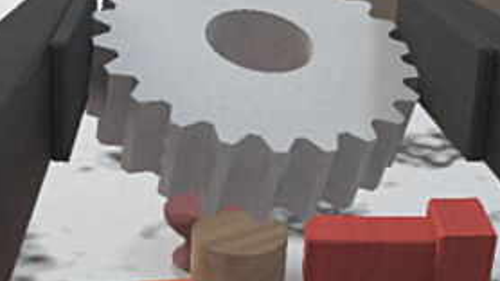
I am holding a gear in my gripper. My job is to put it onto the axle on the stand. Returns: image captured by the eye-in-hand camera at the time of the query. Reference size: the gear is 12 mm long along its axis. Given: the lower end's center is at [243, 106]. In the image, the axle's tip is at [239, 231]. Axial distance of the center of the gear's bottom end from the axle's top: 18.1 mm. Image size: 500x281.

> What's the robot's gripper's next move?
Tilt the gear's back end 9° left and 18° away from the camera, pivoting on its lower end. Move the gear 0.0034 m toward the camera. Then push it straight on.
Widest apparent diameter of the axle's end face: 96 px
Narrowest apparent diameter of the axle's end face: 45 px
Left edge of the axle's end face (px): [191, 229]
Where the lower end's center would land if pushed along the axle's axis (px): [239, 220]
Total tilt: 20°
